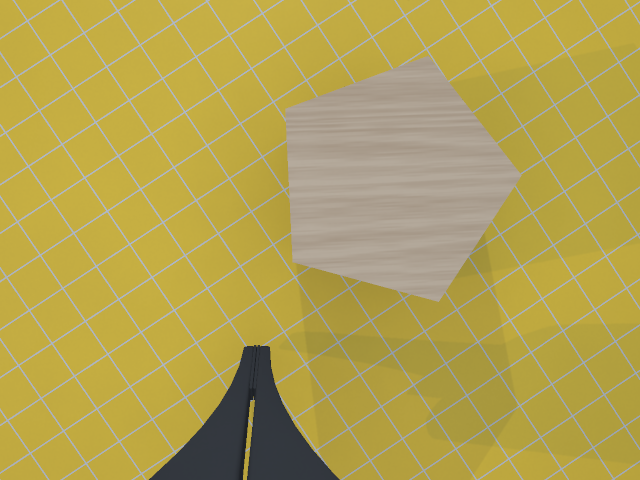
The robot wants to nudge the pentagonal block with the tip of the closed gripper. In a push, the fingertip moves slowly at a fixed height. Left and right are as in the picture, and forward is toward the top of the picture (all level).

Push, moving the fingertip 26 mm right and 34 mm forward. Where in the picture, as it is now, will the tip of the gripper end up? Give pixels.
(348, 231)

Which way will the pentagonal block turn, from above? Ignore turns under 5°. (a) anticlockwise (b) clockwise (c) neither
c

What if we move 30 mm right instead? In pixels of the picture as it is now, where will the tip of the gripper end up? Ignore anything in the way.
(365, 350)

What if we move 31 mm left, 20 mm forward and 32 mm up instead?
(100, 294)
